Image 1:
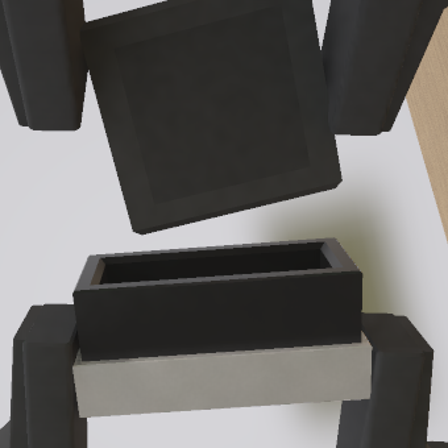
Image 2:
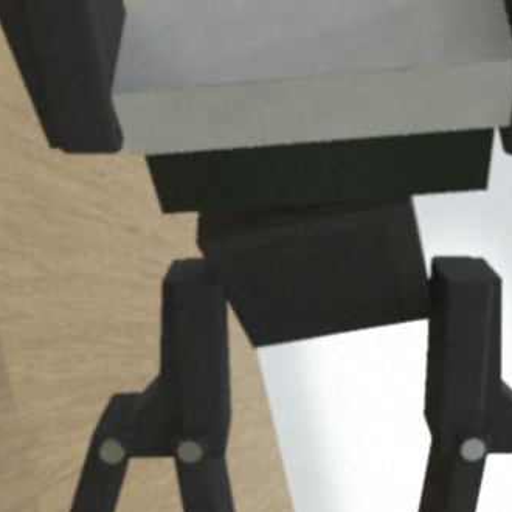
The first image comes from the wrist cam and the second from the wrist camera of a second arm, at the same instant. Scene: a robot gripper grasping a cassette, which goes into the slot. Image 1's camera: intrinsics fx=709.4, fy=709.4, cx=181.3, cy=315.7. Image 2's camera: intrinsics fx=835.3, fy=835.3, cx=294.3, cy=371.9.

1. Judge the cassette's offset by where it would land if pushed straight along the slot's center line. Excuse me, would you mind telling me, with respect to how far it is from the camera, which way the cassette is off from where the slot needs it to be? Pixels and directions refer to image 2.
Too far from the camera
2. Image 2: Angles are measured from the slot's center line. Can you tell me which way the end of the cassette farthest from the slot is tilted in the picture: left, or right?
Right
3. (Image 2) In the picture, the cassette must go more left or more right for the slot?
More right
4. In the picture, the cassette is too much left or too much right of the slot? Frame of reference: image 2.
Too much left
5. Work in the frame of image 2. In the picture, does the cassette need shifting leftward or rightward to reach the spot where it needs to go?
It needs shifting rightward.
